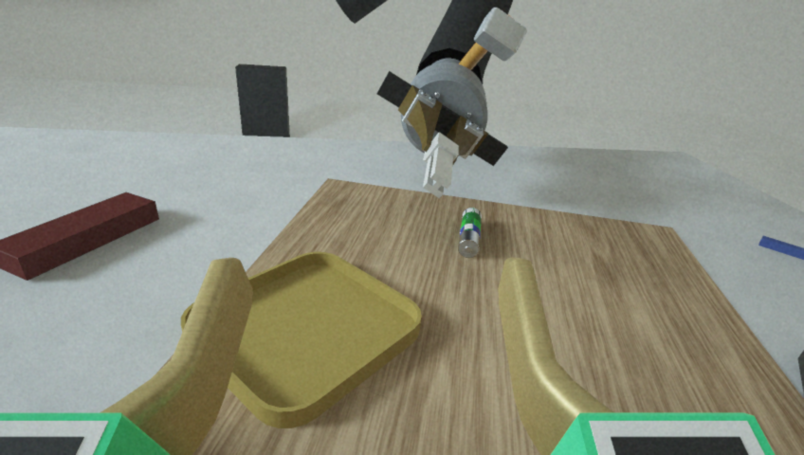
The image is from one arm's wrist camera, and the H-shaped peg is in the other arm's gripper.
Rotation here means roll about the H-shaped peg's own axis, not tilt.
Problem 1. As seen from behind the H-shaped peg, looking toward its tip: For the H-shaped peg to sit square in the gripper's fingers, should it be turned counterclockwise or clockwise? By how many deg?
3° clockwise
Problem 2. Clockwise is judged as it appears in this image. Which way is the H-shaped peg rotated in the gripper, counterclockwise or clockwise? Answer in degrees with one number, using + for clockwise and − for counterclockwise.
3
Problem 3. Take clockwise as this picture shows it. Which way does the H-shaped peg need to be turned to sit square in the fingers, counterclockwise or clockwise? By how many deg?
3° counterclockwise
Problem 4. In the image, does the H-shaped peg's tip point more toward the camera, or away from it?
toward
